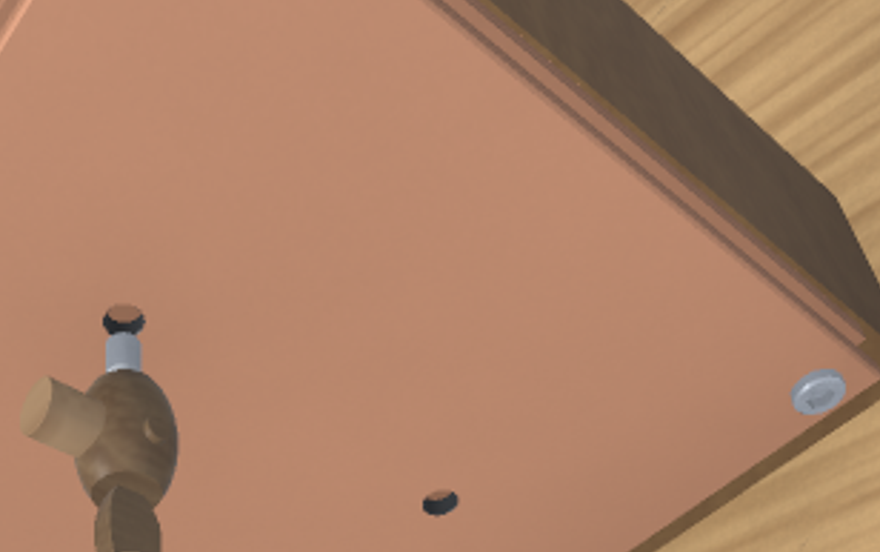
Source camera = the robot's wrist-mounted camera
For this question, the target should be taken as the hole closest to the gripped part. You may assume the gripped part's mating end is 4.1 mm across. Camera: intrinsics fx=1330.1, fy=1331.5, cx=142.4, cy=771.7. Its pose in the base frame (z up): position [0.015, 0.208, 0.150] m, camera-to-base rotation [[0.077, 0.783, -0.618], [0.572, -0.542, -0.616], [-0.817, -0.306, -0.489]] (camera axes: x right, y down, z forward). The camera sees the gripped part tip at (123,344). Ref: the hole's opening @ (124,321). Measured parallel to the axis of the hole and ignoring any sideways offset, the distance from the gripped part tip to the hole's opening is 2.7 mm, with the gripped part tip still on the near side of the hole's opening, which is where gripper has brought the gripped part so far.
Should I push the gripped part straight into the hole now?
No. Tilt the gripped part's rear end 7° toward the viewer, pivoting on its leading end. Move the gripped part 1.0 mm toward the viewer. Then guide it straight in.

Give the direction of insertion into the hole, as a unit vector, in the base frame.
[-0.99, 0.11, 0.00]

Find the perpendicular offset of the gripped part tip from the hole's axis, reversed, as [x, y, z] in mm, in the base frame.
[0.1, 0.9, 0.5]

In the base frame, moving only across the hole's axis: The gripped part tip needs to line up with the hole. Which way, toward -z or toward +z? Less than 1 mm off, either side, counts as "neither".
neither
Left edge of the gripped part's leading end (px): (105,345)
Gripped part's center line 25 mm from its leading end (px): (127,524)
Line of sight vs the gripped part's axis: 46°
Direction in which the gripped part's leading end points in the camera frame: [-0.03, -0.90, 0.44]
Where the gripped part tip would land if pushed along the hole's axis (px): (122,329)
